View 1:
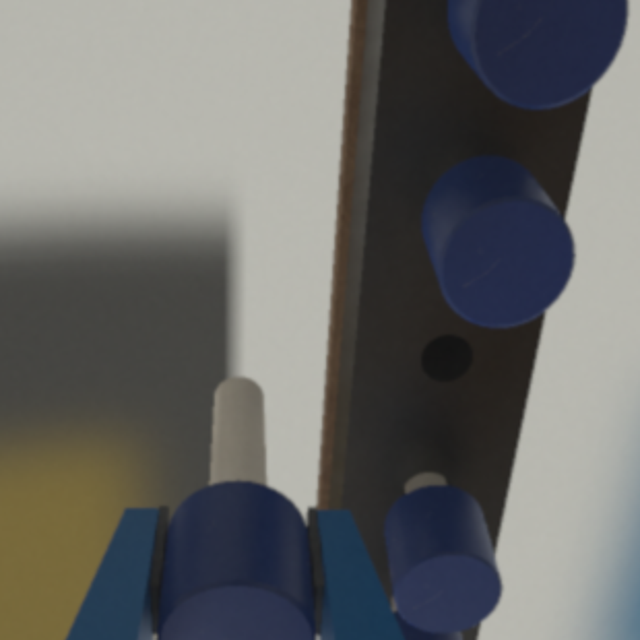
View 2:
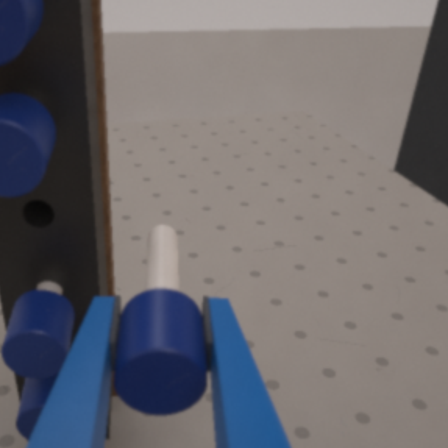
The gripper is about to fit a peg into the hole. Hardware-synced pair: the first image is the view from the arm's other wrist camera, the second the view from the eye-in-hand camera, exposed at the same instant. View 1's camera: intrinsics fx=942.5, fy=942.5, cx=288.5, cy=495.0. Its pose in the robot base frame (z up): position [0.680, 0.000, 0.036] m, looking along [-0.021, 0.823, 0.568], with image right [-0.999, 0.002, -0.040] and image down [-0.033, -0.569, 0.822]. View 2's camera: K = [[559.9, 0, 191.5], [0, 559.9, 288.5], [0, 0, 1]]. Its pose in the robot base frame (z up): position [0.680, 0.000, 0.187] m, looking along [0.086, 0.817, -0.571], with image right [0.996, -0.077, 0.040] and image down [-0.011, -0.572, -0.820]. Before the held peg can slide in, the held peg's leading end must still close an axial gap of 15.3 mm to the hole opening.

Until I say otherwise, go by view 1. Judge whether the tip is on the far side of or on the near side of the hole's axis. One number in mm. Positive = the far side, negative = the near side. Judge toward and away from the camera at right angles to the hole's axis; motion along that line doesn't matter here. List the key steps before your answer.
View 1: tip at [239, 397], hole at [446, 358]
View 2: tip at [162, 237], hole at [38, 213]
Let g be the gap along the axis, d the offset away from view 1's camera, and s the offset to the right in view 1
s ≈ -35.5 mm
In view 1 it looks -4.4 mm out along the axis: 0.47 g + 0.86 d + 0.2 s = -4.4
In view 2 it looks -4.7 mm out along the axis: 0.48 g - 0.75 d + 0.45 s = -4.7
Solving: g = 15.3 mm, d = -5.2 mm
Answer: -5.2

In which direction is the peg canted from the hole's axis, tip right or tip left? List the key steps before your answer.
Tip at [239, 397]
50 mm back along its center line: [237, 601]
If it were straight, that would be at [220, 600]
The difference has a component of 16.0 px right
At about 8.33 px/mm, that's 16.0 / 8.33 = 1.9 mm
Its rear end leans asin(1.9 / 50) = 2° that way, so its tip points left
Answer: left
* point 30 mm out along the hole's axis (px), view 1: [474, 448]
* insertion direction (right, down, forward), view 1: [0.00, -0.57, 0.82]
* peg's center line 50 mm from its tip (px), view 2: [161, 359]
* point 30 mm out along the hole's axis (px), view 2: [20, 269]
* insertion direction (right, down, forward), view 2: [-0.08, -0.57, 0.82]
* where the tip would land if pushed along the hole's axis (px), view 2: [160, 211]
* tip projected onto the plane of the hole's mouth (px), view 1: [243, 355]
